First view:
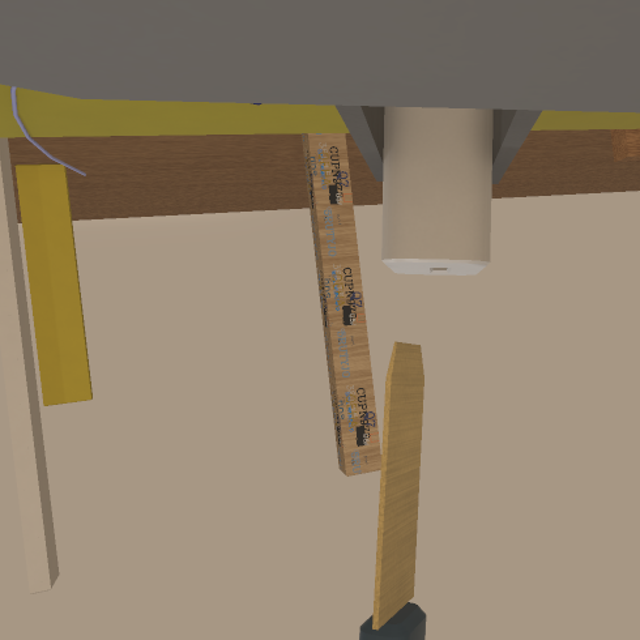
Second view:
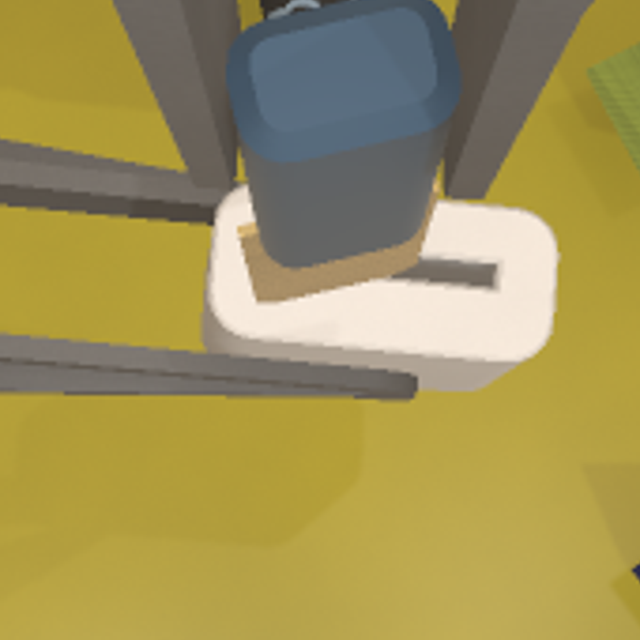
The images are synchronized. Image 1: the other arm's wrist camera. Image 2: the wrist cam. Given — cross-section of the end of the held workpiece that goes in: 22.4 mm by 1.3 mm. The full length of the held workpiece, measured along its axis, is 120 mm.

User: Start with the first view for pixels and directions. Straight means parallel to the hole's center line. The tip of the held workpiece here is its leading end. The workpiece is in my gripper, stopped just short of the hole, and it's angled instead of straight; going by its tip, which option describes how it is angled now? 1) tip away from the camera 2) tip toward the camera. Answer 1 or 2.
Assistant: 1
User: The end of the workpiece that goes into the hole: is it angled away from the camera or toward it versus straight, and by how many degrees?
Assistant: Away from the camera, 5°
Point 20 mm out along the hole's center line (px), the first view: (438, 350)
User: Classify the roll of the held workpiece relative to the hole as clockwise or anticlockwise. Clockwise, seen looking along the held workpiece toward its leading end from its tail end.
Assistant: Anticlockwise
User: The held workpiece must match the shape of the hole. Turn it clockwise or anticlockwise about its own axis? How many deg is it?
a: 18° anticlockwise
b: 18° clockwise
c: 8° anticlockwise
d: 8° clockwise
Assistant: b
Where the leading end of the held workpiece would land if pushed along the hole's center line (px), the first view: (409, 266)
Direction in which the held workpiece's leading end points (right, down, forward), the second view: [-0.01, 0.02, 1.00]
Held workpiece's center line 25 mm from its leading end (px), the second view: (336, 259)
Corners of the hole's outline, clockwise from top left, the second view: (334, 247), (497, 263), (495, 286), (332, 271)
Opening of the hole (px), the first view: (440, 270)
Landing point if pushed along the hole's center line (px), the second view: (323, 306)
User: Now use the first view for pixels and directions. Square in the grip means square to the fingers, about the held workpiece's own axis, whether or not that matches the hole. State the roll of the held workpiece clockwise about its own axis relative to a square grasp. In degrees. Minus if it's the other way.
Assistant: -16
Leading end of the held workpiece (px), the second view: (335, 287)
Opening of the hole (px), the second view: (415, 267)
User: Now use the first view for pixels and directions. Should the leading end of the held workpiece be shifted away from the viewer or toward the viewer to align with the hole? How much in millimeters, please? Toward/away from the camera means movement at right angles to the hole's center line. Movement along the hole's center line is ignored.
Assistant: 13.1 mm away
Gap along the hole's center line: 17.7 mm
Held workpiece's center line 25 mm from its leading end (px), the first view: (402, 452)
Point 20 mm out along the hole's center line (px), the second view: (435, 242)
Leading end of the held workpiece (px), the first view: (408, 343)
